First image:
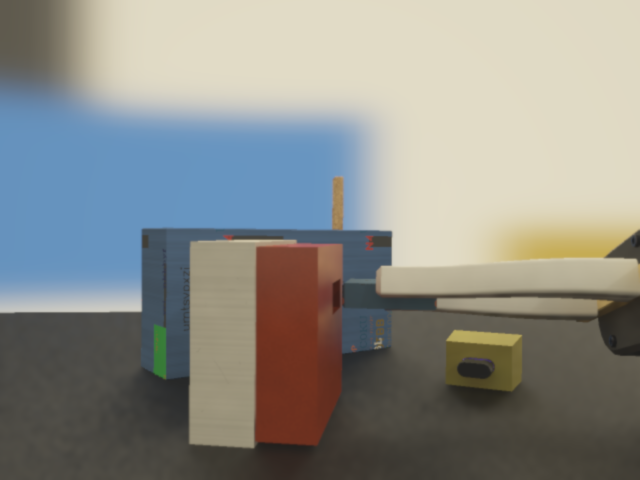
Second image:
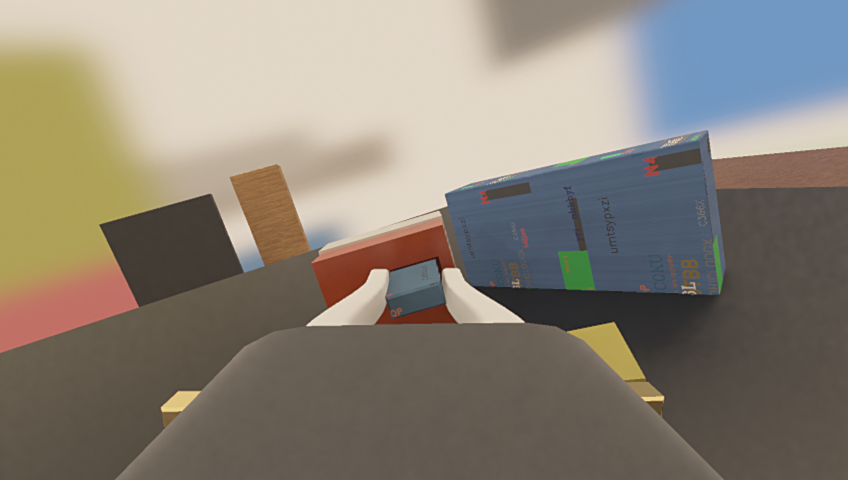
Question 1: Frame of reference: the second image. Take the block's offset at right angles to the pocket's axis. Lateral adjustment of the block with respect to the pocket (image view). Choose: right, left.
Right
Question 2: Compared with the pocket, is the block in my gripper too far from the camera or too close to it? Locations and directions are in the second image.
It's too close to the camera.
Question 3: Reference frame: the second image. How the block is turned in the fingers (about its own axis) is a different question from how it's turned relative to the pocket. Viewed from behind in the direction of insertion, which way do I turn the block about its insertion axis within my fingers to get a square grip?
Clockwise
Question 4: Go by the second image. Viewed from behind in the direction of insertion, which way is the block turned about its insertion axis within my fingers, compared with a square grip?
Anticlockwise
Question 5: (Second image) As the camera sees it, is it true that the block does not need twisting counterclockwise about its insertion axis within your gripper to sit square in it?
Yes
